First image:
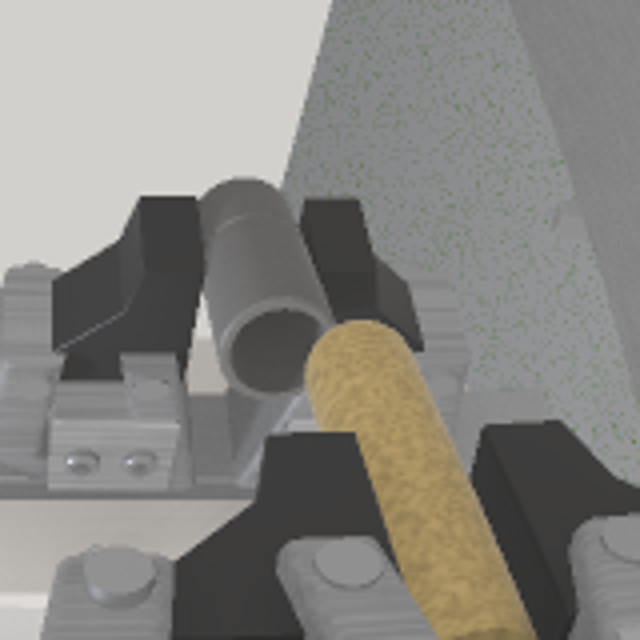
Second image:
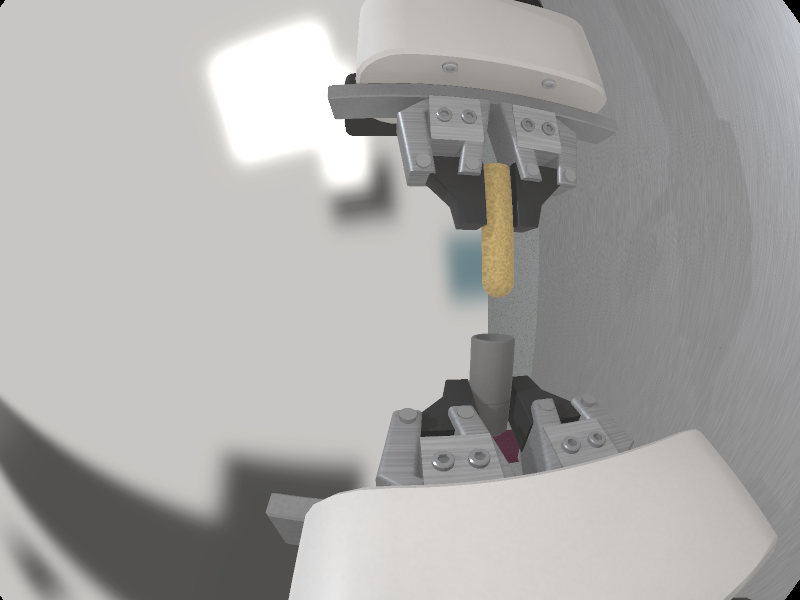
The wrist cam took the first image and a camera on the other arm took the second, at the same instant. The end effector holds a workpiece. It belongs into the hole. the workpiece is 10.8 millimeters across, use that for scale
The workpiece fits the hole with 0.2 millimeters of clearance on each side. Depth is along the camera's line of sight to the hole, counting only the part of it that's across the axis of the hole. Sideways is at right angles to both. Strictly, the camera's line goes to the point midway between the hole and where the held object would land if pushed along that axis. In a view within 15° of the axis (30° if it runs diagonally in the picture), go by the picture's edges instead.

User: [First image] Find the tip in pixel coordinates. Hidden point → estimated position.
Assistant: (349, 345)
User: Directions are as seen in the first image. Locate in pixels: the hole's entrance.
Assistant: (279, 352)
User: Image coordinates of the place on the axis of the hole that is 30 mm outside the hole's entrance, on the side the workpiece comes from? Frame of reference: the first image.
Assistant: (332, 534)
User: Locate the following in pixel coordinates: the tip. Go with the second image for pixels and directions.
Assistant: (497, 297)
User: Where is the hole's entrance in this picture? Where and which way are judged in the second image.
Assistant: (493, 337)
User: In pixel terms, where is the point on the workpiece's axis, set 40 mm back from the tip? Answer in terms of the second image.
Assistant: (494, 179)
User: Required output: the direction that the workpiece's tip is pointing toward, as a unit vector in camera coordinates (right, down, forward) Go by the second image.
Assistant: [0.00, 1.00, 0.08]
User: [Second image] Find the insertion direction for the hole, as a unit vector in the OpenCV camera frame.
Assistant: [0.01, 1.00, 0.08]
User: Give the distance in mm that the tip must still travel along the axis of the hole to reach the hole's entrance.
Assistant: 11.6 mm
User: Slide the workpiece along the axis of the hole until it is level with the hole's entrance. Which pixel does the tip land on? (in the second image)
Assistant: (496, 332)
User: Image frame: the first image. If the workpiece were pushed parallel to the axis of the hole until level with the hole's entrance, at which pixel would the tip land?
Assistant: (326, 286)
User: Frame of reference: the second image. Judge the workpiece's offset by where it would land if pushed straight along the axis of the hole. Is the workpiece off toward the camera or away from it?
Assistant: away
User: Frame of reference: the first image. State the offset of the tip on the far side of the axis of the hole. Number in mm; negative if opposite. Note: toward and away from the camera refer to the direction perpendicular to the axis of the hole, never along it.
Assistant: -6.1
